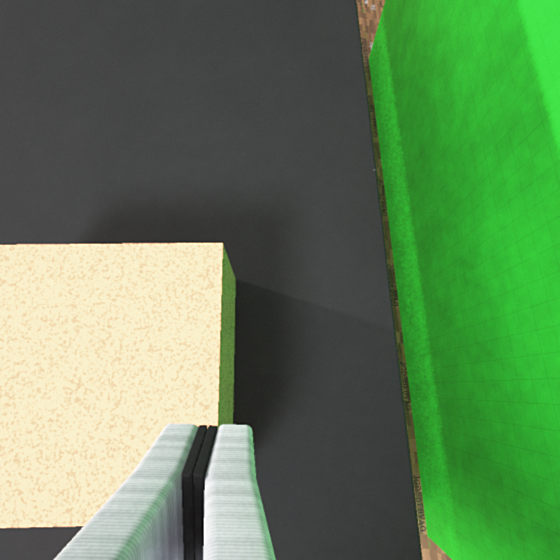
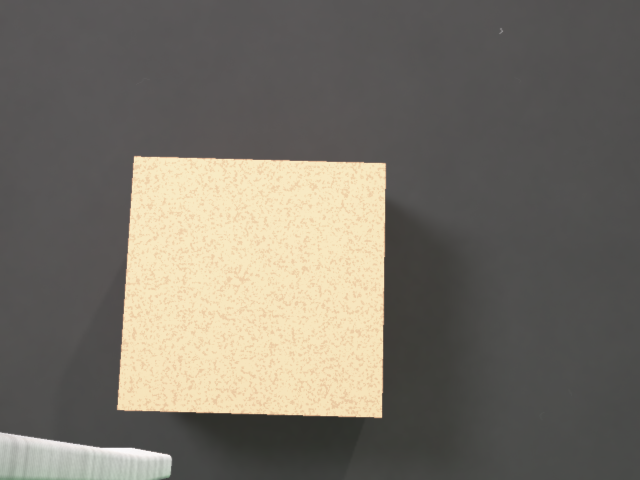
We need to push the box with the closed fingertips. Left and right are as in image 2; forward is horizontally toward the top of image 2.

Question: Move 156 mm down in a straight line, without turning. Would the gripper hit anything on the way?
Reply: Yes.
